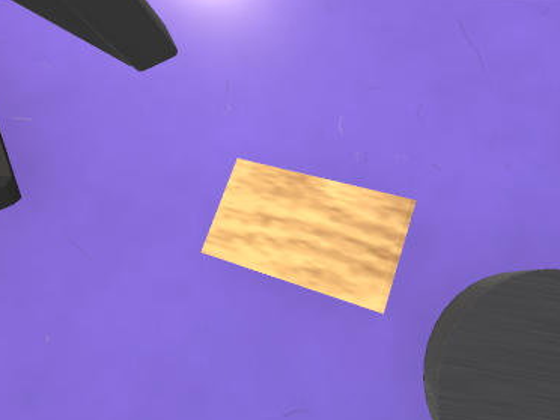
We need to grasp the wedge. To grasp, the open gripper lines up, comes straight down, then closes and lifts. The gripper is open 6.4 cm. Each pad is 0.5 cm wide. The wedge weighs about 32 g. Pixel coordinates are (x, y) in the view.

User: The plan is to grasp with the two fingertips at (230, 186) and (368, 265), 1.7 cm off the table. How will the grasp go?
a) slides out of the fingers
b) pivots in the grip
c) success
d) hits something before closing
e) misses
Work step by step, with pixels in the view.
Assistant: Way in: a finger hits the wedge at (390, 267).
Answer: d
